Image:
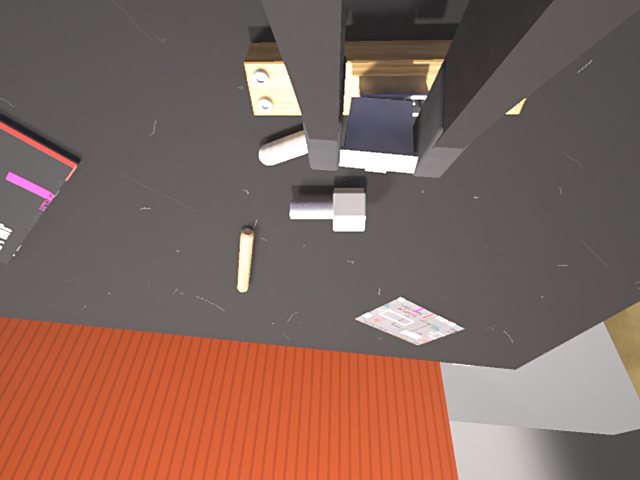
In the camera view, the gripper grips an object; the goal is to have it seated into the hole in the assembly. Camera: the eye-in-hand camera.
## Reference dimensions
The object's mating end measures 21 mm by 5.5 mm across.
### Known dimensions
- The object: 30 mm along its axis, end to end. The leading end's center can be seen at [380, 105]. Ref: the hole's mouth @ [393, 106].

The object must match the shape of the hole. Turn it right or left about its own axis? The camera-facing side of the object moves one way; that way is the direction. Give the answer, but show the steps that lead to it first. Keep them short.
Across its leading end, its midline runs from [350, 103] to [410, 108]
Matched to the hole, that would run from [350, 104] to [411, 106]
So it's rolled about 3° right
=> left
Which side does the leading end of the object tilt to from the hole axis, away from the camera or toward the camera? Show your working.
If it were straight, the object would be seen about 33° from end-on
It's seen about 32° from end-on
Its tail end leans 33 - 32 = 1° toward the camera, so its leading end points away from the camera
=> away
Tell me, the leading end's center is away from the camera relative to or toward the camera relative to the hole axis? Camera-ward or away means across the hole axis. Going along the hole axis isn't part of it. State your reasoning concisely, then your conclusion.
Leading end at [380, 105], hole at [393, 106]
Gap along the axis ≈ 1.7 mm
Pushed straight in, it lands at [380, 102]
Its miss has a component of 6.0 px toward the camera
Scale that way ≈ 2.52 px/mm
Offset = 6.0 / 2.52 = 2.4 mm
=> toward
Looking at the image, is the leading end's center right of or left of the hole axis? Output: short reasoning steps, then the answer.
Leading end at [380, 105], hole at [393, 106]
Gap along the axis ≈ 1.7 mm
Pushed straight in, it lands at [380, 102]
Its miss has a component of 12.3 px left
Scale that way ≈ 2.92 px/mm
Offset = 12.3 / 2.92 = 4.2 mm
=> left
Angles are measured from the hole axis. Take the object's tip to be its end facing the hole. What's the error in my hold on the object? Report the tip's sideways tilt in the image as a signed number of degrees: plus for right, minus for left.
5°
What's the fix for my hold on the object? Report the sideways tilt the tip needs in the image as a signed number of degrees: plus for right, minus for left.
-5°
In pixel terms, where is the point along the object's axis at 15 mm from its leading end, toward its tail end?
[379, 131]
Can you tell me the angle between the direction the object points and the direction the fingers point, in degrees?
61
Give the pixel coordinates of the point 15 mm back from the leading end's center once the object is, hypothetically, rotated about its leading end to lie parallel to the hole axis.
[383, 131]
